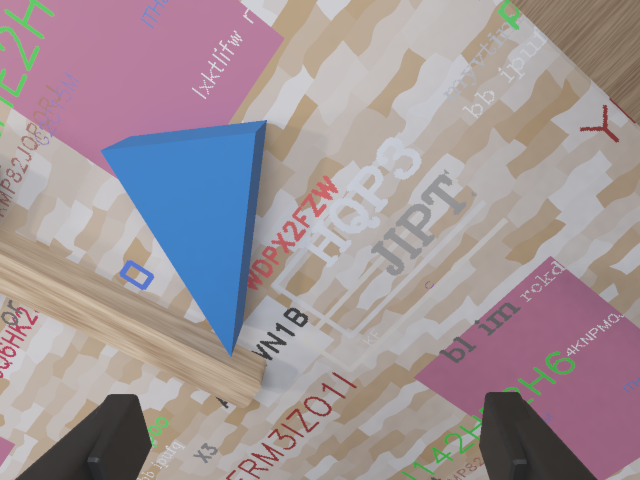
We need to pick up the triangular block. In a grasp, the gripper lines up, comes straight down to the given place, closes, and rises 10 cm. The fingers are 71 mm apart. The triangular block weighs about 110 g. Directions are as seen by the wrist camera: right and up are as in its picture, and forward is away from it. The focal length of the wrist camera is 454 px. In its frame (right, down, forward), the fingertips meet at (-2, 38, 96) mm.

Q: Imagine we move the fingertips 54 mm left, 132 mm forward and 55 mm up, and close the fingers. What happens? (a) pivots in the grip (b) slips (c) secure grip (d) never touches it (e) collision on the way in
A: c

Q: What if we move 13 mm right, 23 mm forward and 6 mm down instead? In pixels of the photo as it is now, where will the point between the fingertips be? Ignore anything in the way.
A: (359, 409)

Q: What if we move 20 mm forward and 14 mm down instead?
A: (311, 445)

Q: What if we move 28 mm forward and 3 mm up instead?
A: (311, 368)
